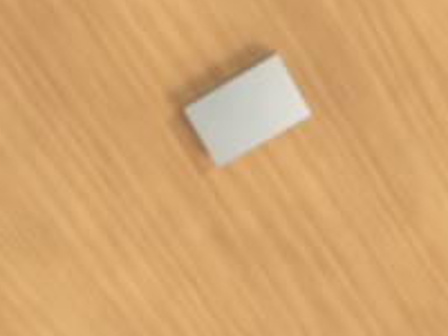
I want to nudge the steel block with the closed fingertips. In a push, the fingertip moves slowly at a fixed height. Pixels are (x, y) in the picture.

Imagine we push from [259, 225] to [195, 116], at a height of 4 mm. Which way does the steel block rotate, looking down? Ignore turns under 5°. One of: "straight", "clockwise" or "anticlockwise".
clockwise

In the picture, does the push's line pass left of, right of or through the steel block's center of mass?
Left of it

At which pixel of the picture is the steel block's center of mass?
[246, 108]

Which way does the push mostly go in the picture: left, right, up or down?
up
